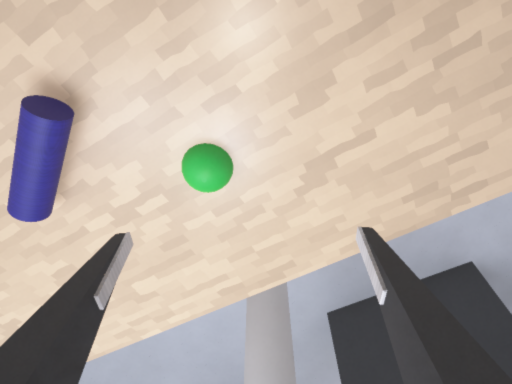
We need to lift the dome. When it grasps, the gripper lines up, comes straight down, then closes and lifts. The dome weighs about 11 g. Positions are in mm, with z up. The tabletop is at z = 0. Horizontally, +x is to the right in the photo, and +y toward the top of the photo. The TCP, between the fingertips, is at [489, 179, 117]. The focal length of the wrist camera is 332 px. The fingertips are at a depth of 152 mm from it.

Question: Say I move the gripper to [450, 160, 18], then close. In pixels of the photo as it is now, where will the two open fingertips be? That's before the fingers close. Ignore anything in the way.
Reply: [128, 167] and [266, 163]

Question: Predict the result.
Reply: It slips out as the fingers close.
